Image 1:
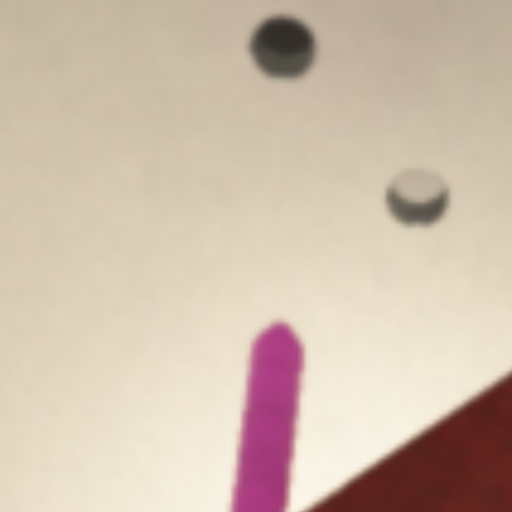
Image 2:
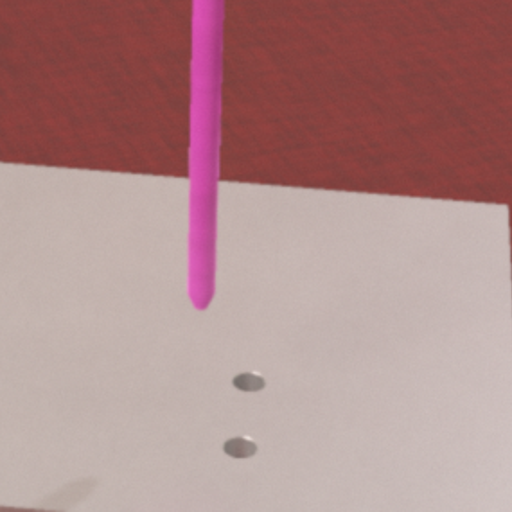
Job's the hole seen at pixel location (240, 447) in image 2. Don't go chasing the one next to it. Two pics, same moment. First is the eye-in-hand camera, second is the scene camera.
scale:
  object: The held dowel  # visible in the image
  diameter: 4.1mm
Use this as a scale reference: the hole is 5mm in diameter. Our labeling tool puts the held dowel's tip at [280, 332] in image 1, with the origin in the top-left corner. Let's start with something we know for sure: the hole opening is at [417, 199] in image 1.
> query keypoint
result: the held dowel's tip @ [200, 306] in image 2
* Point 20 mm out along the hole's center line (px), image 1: [407, 341]
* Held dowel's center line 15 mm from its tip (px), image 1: [265, 459]
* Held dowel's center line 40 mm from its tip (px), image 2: [206, 64]
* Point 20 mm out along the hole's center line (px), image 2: [247, 333]
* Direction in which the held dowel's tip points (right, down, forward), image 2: [-0.04, 0.87, 0.49]
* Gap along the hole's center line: 20 mm
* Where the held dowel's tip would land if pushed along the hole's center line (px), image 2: [195, 416]
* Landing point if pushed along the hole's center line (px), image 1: [299, 193]

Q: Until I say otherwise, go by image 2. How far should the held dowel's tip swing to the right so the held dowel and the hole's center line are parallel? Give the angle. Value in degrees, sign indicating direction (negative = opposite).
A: -1

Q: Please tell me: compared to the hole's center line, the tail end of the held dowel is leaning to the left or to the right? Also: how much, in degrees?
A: Left, 1°

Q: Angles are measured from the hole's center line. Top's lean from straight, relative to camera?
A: 2° toward the camera.

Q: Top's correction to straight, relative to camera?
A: 2° away from the camera.

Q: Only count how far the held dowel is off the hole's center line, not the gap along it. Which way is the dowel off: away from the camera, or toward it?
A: away

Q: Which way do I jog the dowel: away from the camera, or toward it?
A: toward

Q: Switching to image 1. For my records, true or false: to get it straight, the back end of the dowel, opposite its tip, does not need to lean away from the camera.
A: True
